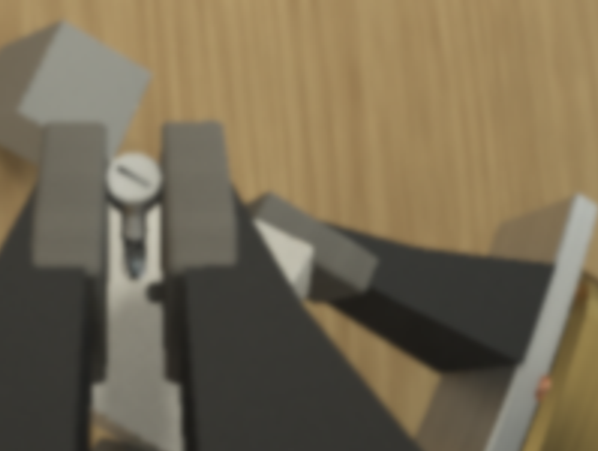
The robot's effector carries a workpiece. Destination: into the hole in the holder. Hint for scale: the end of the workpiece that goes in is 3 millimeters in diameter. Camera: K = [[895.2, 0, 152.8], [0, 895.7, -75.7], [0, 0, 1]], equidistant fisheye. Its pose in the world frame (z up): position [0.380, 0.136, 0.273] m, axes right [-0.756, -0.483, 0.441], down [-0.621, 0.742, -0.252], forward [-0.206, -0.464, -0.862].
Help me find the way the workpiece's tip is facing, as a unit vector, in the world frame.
[-0.57, 0.19, -0.80]

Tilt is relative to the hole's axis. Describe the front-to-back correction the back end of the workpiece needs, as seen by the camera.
Leaning away from the camera

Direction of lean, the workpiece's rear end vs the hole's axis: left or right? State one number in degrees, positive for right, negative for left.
7

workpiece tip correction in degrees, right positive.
7

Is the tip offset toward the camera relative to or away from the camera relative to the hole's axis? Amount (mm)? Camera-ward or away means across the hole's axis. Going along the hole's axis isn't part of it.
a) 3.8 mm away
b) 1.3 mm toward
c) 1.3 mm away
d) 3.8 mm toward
b

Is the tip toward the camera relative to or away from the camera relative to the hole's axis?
Toward

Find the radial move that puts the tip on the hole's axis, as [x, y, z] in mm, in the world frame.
[-0.4, -2.2, 0.0]

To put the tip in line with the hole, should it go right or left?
Right

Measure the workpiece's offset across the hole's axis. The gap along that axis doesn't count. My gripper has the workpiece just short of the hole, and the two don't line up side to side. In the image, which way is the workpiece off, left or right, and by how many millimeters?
Left, 1.8 mm

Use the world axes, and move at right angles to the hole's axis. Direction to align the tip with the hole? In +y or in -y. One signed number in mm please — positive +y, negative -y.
-2.2
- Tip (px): (134, 270)
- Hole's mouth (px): (156, 292)
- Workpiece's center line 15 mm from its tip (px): (134, 217)
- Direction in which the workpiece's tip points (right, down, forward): [-0.01, 0.69, 0.72]
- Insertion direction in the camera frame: [0.11, 0.69, 0.71]
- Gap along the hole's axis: 12.4 mm
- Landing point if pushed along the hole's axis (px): (146, 304)
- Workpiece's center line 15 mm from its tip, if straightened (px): (116, 217)
